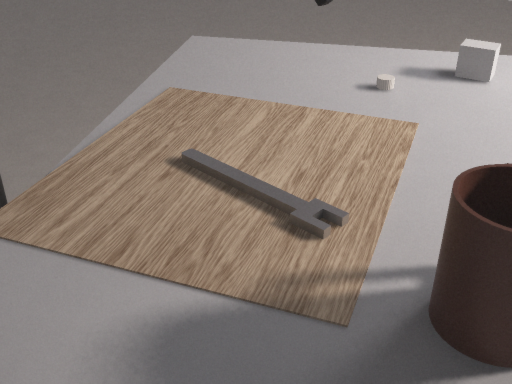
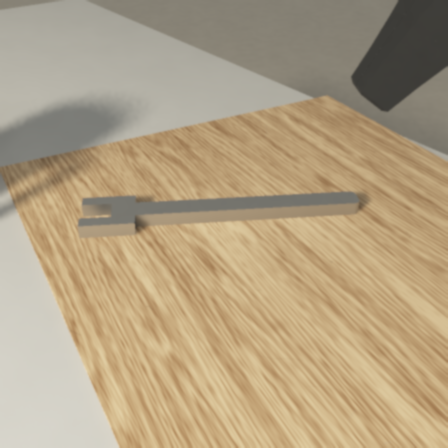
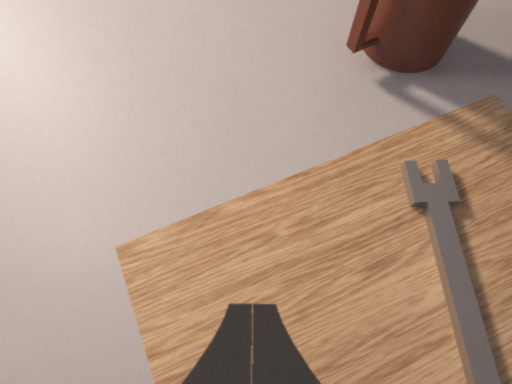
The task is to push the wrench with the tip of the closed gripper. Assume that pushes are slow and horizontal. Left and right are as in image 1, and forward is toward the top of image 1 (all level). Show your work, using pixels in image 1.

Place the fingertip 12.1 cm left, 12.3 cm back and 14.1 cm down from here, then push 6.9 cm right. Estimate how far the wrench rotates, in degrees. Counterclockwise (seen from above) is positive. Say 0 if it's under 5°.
Center of mass: [260, 190]
Path: [205, 182] to [277, 182]
Looking along the push, its line passes 1.5 cm left of the center of mass.
Pushing on the left turns it clockwise.
Answer: -24
